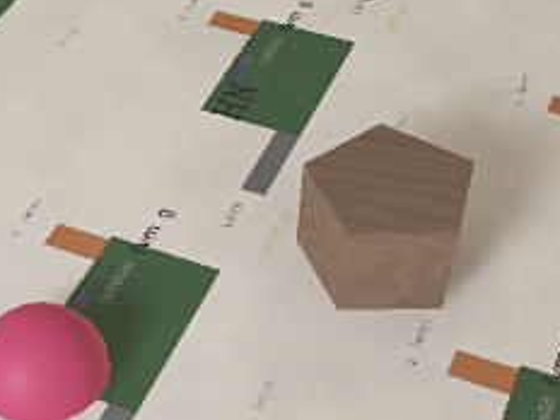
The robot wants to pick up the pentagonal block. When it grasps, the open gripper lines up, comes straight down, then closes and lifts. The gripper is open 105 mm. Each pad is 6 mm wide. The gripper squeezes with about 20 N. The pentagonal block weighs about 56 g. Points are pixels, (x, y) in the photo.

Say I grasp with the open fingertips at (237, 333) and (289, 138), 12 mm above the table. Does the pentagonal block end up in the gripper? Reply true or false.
false
